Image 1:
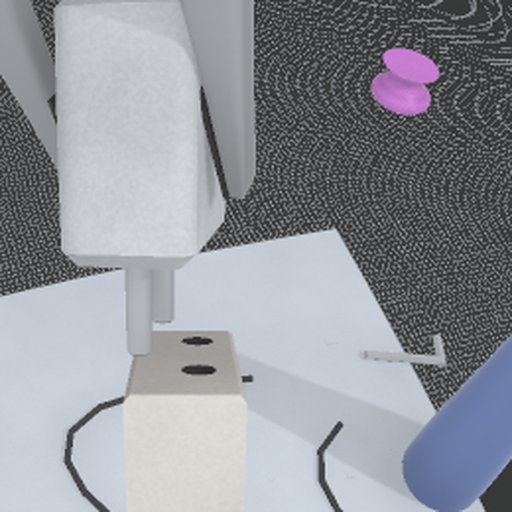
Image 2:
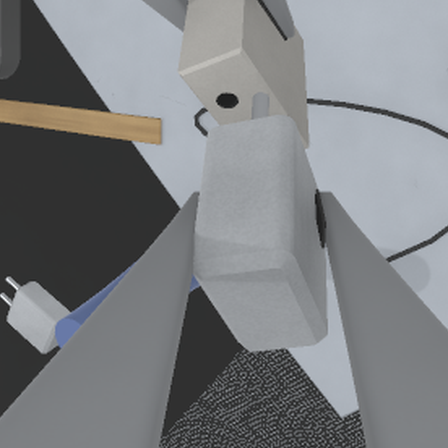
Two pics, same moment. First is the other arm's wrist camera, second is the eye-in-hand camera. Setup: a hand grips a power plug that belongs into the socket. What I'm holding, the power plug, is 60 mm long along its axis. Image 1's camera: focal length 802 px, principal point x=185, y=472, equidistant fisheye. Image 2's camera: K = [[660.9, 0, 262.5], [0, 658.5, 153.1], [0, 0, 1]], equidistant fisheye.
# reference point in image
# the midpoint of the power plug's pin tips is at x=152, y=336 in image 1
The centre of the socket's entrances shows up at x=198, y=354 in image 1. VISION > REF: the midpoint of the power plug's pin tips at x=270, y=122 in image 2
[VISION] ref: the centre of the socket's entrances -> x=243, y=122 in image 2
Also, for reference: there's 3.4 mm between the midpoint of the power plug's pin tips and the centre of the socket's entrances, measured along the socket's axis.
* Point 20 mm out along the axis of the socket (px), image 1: x=198, y=245
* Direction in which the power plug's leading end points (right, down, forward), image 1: [0.00, 0.89, 0.46]
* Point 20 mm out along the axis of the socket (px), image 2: x=241, y=178
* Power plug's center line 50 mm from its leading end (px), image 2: x=264, y=277
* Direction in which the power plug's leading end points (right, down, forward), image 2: [0.03, -0.72, 0.70]
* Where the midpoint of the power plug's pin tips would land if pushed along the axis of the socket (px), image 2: x=270, y=114
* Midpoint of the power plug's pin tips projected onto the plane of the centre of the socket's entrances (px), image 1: x=152, y=354

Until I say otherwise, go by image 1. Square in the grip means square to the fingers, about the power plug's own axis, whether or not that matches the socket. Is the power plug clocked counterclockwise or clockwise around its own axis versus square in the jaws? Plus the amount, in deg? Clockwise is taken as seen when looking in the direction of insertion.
Counterclockwise, 16.2°

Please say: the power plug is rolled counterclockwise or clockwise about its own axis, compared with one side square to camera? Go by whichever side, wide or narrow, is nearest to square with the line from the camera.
Clockwise

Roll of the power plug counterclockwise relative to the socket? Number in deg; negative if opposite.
-10.3

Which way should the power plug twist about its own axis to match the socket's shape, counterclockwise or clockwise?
Counterclockwise

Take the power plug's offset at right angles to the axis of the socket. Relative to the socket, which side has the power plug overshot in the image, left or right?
Left

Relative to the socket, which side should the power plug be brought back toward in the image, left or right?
Right

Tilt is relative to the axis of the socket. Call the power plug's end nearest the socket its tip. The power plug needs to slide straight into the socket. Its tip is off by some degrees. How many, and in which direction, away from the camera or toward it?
3.4 degrees, away from the camera.

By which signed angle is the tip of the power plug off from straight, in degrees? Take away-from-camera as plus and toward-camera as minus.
+3.4°

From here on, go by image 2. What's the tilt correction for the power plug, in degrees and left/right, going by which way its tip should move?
1.6° left

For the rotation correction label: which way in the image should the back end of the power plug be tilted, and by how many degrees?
Right, 1.6°

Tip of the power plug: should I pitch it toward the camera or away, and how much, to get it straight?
Toward, 2.9°

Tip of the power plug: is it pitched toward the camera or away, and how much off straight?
Away, 2.9°
